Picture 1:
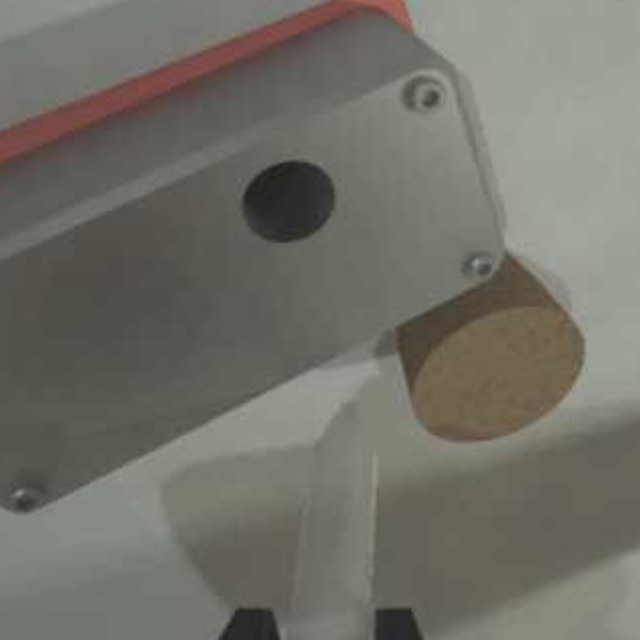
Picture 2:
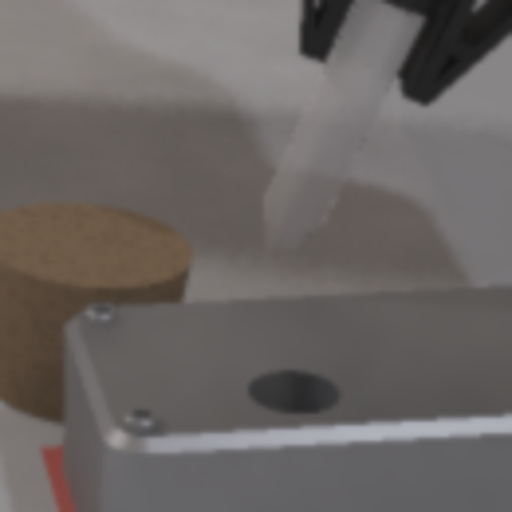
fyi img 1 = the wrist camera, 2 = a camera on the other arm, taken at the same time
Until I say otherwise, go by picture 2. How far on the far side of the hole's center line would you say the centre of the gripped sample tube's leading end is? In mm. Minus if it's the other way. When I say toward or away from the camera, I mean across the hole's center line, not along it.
39
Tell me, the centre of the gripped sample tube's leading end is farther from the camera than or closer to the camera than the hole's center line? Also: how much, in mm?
farther, 39 mm
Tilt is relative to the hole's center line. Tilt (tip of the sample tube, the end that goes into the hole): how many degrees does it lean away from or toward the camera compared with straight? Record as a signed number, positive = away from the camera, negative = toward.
-5°
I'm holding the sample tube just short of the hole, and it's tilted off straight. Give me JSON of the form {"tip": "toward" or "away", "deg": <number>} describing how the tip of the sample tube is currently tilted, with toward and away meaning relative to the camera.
{"tip": "toward", "deg": 5}
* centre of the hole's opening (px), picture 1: (289, 202)
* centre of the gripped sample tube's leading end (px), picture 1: (348, 406)
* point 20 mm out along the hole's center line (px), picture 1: (326, 291)
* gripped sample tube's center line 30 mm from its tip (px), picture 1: (330, 608)
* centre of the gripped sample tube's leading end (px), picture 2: (272, 256)
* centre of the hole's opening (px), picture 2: (294, 392)
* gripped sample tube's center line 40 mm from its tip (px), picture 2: (382, 26)
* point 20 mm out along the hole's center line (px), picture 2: (302, 262)
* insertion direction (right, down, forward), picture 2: [0.02, 0.91, 0.42]
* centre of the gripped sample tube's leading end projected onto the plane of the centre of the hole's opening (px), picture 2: (271, 275)
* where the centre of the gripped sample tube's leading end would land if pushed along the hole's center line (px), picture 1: (342, 392)
